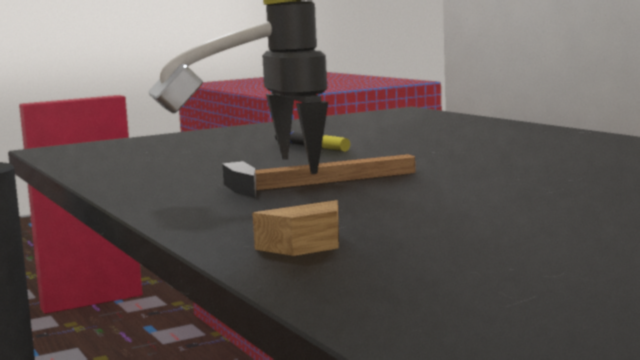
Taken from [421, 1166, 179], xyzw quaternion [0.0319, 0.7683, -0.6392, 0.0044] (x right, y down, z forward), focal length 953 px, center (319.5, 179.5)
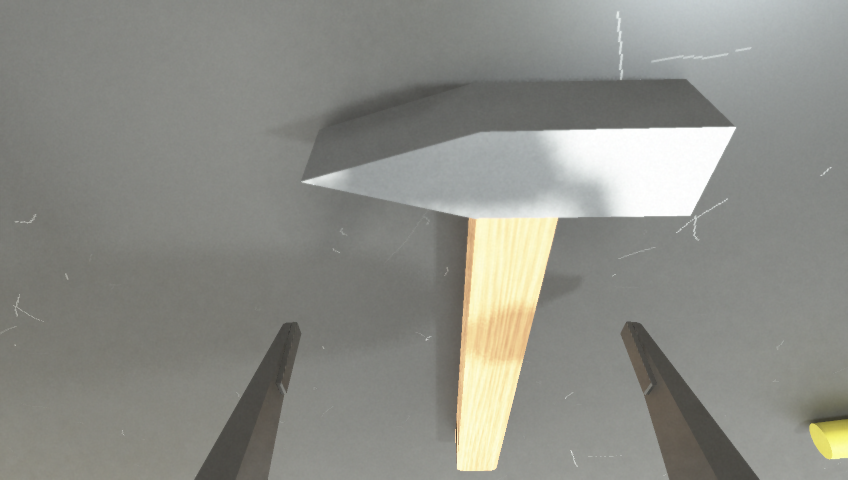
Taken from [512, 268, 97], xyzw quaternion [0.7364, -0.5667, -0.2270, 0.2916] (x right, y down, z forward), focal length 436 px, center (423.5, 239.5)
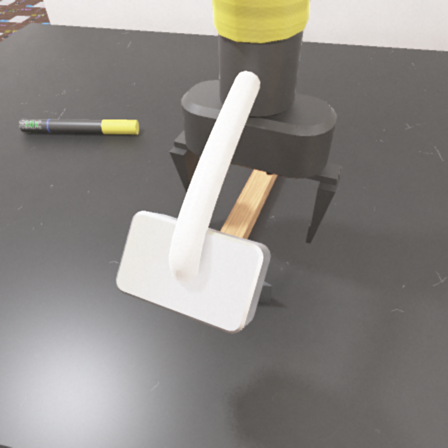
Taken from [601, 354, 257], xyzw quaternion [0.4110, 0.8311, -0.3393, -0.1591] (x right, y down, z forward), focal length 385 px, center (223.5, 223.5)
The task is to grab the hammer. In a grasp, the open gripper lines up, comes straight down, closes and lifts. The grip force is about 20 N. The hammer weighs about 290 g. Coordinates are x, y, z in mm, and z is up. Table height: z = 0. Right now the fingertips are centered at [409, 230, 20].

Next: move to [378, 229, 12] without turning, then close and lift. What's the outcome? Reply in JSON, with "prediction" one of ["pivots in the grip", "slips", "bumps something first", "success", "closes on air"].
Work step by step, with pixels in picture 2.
Open fingertips: [301, 358] and [569, 358]
Their height above the table: 12 mm
Way in: clear.
The fingers overlap it by 5 mm from their tips.
Width at the pads: 21 mm
Once gripped, the pads press on it about 10° from head-on.
Weight: about 290 g
Center of mass: [526, 189], 75 mm horizontally from the middle of where it's gripped
That's more twist than the pads can resist.
Answer: {"prediction": "pivots in the grip"}

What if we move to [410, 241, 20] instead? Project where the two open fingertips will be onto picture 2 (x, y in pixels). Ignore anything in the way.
[262, 319] and [591, 319]

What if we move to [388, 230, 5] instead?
[304, 327] and [576, 326]

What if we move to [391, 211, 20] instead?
[353, 367] and [642, 367]

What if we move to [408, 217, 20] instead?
[342, 335] and [658, 335]
